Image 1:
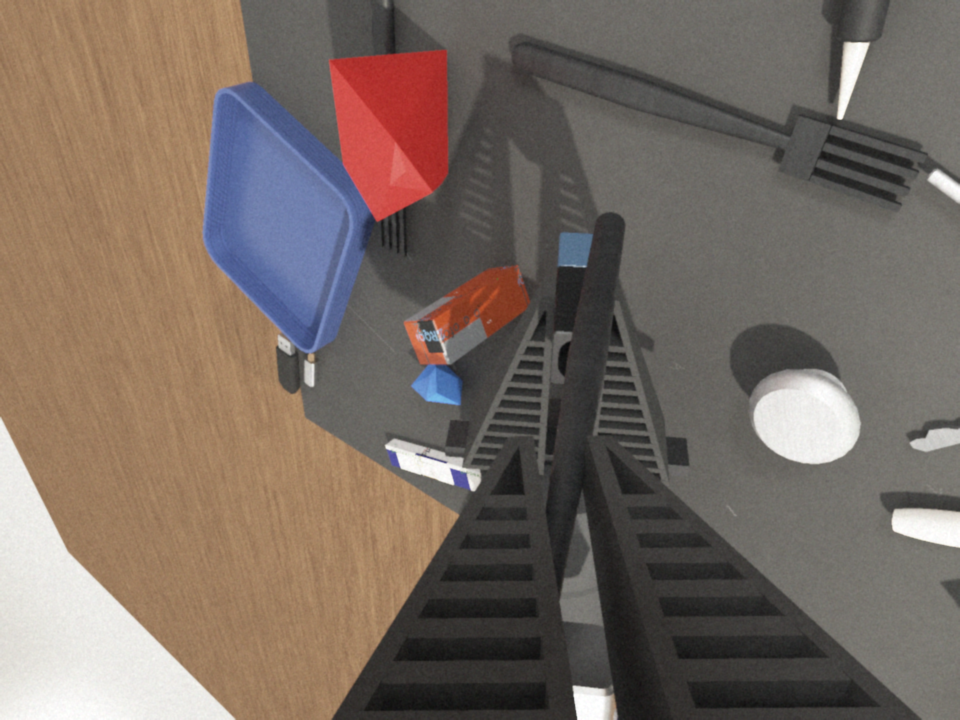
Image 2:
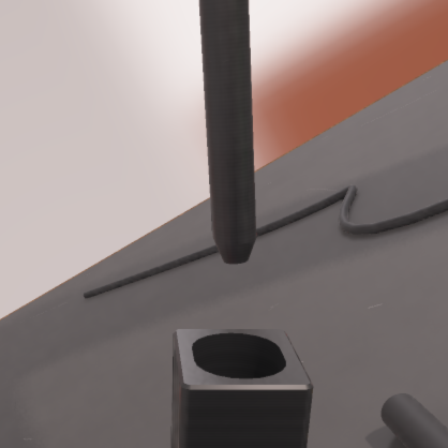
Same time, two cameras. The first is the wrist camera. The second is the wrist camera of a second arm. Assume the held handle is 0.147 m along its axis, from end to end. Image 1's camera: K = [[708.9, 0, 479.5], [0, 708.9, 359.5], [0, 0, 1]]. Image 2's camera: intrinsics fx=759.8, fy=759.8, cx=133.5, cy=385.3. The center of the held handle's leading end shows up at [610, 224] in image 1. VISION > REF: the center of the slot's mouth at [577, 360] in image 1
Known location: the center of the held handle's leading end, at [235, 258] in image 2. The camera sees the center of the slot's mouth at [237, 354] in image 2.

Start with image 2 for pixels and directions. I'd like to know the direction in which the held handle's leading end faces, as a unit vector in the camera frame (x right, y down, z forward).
[0.10, 0.90, 0.43]
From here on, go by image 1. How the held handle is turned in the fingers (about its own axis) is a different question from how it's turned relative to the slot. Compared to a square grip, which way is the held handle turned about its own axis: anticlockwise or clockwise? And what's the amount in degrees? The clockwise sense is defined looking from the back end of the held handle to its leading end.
1° anticlockwise
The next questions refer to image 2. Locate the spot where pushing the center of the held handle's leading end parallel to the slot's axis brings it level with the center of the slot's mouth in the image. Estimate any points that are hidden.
[234, 260]
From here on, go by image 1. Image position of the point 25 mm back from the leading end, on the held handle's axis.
[601, 279]
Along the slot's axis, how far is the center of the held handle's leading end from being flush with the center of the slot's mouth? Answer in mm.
0 mm
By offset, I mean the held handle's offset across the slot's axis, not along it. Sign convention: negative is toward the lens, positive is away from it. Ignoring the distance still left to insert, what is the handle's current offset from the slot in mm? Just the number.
-42
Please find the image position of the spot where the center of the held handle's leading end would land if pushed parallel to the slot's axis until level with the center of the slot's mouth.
[610, 224]
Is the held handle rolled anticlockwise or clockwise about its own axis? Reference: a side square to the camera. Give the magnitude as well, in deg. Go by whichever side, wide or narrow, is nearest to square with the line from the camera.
3° anticlockwise
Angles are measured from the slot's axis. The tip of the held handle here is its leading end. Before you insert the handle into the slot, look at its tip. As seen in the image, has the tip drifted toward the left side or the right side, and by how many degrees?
The right side, 6 degrees
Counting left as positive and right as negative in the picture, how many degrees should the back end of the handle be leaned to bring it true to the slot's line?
-6°
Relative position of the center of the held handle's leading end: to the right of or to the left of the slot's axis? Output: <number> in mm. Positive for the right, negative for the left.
9
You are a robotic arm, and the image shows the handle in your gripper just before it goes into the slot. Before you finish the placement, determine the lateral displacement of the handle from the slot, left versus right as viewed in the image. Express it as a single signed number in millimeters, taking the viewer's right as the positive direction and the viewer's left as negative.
+9 mm
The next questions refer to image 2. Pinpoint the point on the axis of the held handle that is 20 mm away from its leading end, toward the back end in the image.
[229, 138]
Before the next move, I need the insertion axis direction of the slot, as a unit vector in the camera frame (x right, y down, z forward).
[0.00, 0.91, 0.42]
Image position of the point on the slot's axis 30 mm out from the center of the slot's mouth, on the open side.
[254, 91]
